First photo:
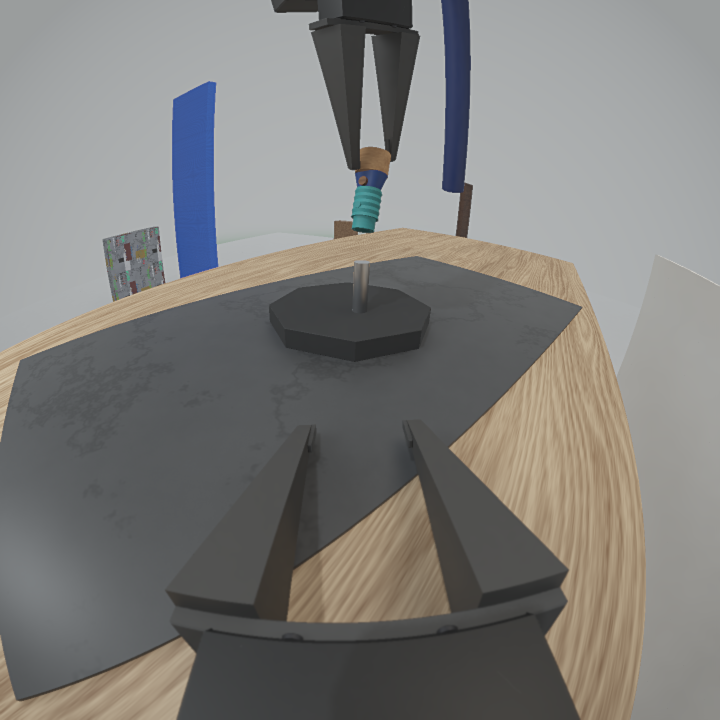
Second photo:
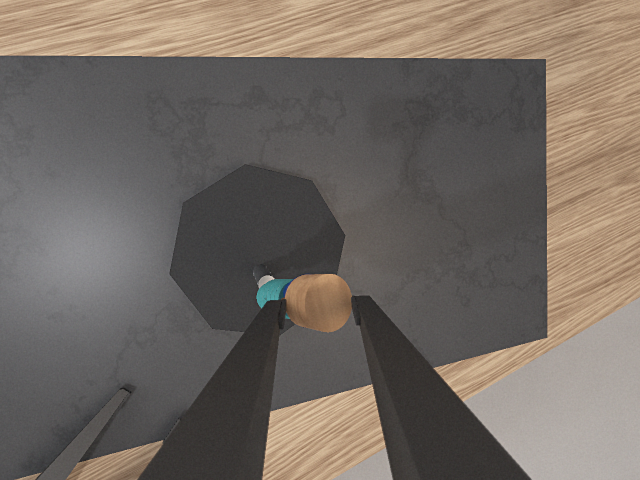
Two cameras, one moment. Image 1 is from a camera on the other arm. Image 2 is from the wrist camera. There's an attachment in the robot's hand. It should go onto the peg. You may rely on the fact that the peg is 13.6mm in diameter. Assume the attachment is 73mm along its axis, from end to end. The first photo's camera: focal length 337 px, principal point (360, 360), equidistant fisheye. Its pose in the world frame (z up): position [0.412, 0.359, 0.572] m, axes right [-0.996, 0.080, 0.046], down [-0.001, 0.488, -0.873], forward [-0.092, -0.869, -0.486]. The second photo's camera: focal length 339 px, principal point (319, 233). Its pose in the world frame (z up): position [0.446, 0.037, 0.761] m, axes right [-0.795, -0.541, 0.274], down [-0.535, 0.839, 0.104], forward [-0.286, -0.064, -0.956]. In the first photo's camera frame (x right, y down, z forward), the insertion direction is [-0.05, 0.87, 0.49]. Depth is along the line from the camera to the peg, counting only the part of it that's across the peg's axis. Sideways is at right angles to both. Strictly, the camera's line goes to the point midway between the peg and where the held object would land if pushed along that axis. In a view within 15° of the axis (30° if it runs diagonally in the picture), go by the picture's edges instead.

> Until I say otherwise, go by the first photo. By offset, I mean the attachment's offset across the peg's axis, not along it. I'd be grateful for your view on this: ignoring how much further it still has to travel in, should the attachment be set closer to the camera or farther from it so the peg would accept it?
farther
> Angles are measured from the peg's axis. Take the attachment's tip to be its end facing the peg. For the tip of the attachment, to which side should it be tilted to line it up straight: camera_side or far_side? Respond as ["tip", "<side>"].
["tip", "far_side"]
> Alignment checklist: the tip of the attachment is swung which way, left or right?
left
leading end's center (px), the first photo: (362, 230)
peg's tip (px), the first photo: (362, 261)
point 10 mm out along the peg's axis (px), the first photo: (362, 250)
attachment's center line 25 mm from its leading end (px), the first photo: (367, 202)
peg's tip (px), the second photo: (267, 284)
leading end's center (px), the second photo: (269, 296)
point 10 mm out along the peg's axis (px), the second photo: (269, 287)
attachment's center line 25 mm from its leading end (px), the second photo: (286, 298)
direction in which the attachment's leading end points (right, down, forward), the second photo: [-0.53, 0.11, 0.84]
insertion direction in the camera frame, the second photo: [-0.27, -0.10, 0.96]
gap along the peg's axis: 28 mm
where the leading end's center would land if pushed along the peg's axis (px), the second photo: (264, 286)
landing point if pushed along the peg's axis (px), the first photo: (361, 262)
